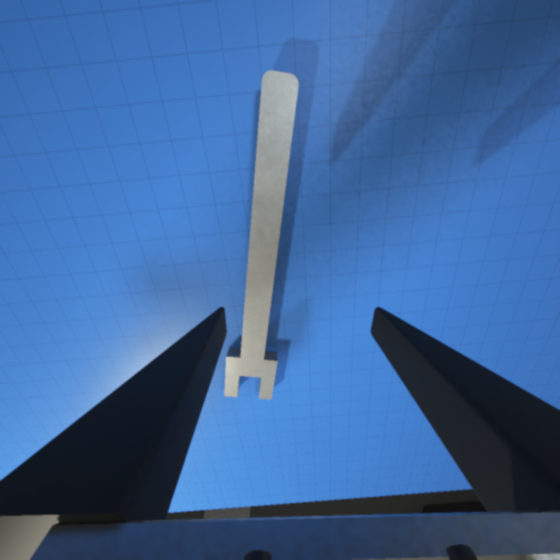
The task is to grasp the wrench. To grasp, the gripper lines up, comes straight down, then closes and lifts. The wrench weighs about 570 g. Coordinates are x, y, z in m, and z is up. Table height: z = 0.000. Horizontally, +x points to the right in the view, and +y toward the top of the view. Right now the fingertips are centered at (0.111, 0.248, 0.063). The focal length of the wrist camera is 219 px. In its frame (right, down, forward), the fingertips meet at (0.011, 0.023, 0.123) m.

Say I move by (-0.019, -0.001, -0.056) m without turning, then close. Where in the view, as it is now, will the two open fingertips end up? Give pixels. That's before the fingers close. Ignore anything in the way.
(216, 283) and (320, 283)

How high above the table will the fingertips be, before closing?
0.007 m

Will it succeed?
Yes

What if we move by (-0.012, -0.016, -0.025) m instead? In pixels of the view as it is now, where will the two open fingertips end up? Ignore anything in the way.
(218, 320) and (337, 319)

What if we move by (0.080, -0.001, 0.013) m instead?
(377, 333) and (534, 333)
